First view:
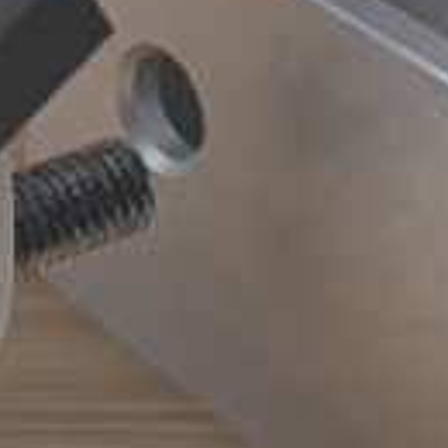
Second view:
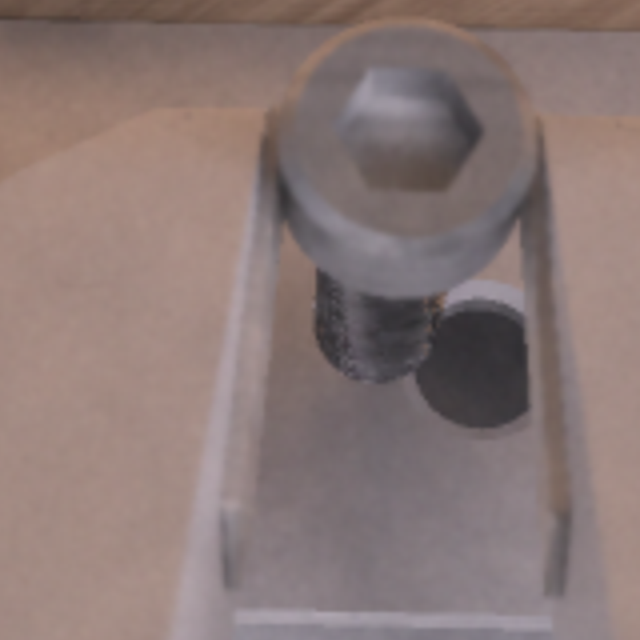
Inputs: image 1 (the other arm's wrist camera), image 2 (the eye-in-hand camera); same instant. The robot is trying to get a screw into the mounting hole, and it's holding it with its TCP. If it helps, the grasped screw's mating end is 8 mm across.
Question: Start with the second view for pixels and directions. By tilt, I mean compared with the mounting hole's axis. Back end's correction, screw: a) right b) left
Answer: b

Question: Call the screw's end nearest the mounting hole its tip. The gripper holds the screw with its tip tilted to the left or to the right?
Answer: The tip is tilted to the left.

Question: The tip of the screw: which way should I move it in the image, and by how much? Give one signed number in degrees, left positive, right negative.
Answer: -3.1°

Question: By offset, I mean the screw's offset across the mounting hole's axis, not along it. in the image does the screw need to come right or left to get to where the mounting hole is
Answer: right

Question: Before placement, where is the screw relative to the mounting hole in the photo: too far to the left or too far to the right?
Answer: It's too far to the left.

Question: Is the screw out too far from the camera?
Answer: No

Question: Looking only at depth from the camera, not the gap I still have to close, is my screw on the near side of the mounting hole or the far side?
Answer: It's on the near side.

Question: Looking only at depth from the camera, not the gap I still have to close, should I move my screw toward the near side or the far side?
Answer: Toward the far side.
